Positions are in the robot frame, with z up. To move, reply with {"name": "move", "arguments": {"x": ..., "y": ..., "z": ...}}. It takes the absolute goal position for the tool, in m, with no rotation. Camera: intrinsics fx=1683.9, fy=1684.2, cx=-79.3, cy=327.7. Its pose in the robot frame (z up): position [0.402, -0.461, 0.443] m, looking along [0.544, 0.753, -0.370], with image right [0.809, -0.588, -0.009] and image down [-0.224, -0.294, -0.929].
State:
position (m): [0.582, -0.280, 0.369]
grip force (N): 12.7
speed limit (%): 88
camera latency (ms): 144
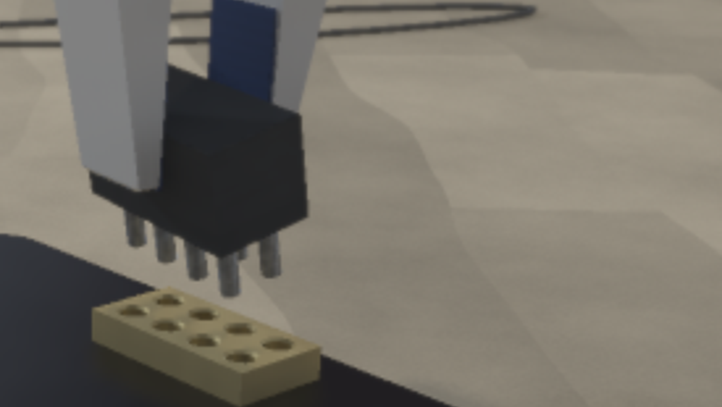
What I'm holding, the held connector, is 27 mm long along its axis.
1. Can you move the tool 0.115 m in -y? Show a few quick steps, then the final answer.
Now at [0.582, -0.280, 0.369]
Move by [0.000, -0.115, 0.000]
x: 0.582 + 0.000 = 0.582
y: -0.280 - 0.115 = -0.395
z: 0.369 + 0.000 = 0.369
=> {"name": "move", "arguments": {"x": 0.582, "y": -0.395, "z": 0.369}}
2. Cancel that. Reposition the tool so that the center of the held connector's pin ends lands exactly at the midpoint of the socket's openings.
{"name": "move", "arguments": {"x": 0.579, "y": -0.284, "z": 0.359}}
